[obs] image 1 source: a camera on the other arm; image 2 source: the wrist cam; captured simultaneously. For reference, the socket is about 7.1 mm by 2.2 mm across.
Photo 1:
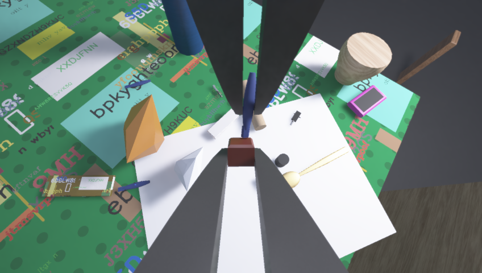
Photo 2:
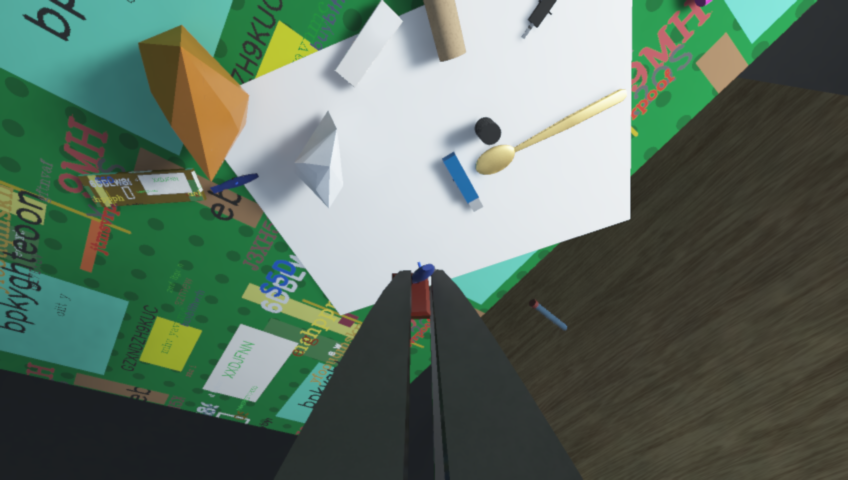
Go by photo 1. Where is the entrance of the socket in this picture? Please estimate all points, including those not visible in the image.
(243, 138)

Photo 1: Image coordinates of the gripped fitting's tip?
(245, 137)

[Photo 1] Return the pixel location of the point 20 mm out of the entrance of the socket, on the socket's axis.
(243, 113)

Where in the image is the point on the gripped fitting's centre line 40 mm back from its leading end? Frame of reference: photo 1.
(251, 84)

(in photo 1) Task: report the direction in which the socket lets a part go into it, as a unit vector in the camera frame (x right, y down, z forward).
[0.00, 0.96, 0.27]

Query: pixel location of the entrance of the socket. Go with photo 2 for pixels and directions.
(414, 281)

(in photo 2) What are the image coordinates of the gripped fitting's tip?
(417, 280)

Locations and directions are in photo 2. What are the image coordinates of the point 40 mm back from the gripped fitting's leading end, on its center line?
(425, 269)

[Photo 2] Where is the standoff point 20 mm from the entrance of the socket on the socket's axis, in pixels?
(413, 271)

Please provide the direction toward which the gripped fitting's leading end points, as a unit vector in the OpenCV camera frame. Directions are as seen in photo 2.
[-0.10, 0.22, 0.97]

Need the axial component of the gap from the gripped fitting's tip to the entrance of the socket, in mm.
1.1 mm

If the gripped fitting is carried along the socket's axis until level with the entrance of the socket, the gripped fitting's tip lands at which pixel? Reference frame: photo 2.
(417, 281)

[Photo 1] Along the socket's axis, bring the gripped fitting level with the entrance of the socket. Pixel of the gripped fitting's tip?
(245, 138)

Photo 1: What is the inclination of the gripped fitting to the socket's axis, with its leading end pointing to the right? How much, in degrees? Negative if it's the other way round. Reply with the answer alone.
-6

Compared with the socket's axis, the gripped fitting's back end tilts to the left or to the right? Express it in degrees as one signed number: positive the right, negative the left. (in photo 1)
6

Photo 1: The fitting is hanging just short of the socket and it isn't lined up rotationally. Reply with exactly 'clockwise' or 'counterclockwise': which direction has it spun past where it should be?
counterclockwise

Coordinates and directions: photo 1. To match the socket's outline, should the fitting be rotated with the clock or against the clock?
with

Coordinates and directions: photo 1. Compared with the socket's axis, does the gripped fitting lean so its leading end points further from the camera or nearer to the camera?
further

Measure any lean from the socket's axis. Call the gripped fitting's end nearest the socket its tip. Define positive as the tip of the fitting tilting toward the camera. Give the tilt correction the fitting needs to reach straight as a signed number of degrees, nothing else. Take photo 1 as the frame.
7
